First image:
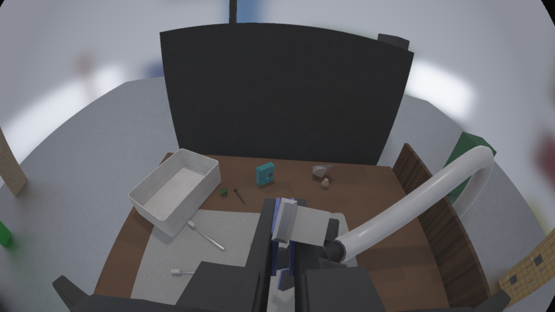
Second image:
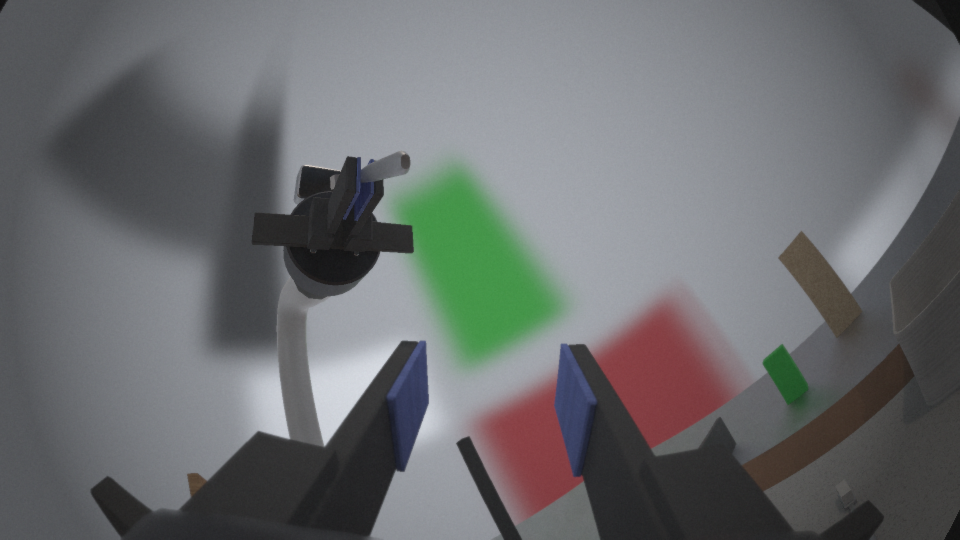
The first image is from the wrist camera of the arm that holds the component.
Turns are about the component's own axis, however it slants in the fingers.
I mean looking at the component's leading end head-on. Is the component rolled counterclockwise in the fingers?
yes

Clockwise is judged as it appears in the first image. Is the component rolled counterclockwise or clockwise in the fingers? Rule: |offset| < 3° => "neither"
clockwise

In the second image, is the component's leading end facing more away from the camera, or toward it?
toward

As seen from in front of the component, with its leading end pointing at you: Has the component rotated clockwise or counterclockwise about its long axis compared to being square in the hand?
counterclockwise
